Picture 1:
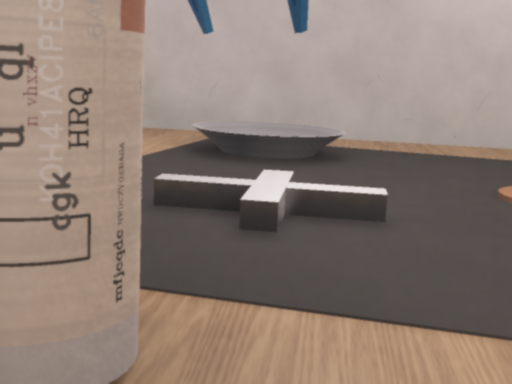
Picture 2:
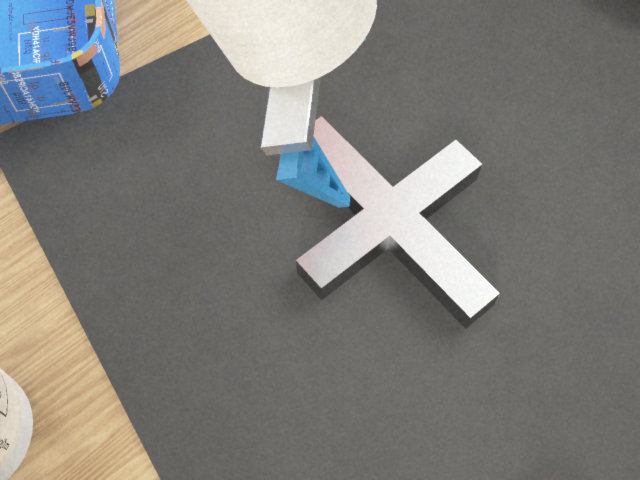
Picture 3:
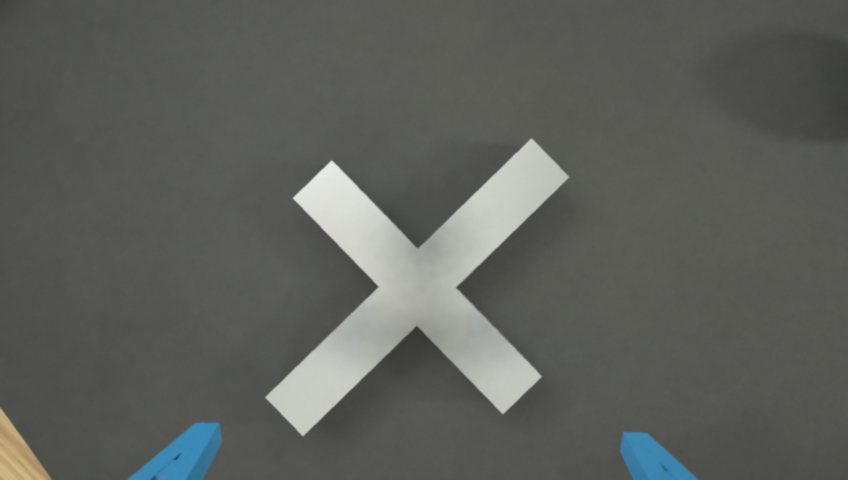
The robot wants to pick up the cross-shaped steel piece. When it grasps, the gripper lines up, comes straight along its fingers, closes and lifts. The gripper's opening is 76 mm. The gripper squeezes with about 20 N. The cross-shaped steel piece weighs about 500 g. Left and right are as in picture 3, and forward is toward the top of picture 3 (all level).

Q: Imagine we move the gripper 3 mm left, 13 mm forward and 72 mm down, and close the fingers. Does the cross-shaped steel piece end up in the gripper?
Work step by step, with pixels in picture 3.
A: Open fingertips: [299, 310] and [529, 315]
Their height above the table: 26 mm
Way in: clear.
Between the pads: nothing. They close 11 mm short of it.
Answer: No.

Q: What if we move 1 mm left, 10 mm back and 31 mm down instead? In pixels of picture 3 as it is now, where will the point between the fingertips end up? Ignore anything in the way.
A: [419, 431]

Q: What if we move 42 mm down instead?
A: [422, 378]

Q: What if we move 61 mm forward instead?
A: [421, 115]
